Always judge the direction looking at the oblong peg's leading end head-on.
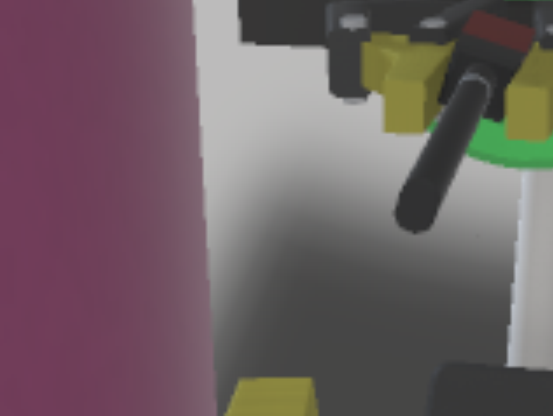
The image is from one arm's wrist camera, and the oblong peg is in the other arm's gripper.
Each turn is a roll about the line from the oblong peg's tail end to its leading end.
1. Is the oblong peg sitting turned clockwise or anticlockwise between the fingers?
Clockwise
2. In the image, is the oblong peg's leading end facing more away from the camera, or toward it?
Toward
